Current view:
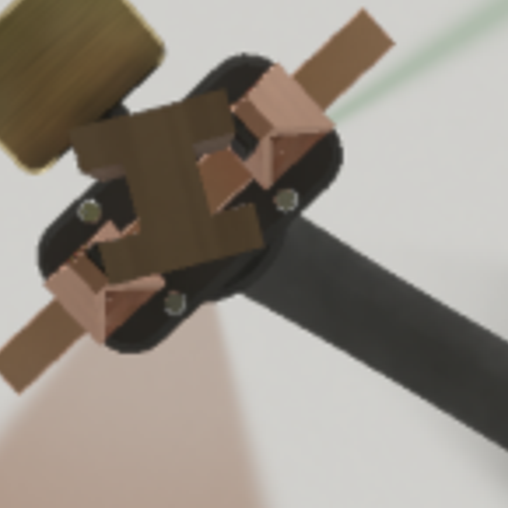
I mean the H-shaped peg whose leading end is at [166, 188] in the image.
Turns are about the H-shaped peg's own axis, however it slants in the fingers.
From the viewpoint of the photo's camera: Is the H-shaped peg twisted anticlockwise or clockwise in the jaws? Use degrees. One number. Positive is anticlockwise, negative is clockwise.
-28
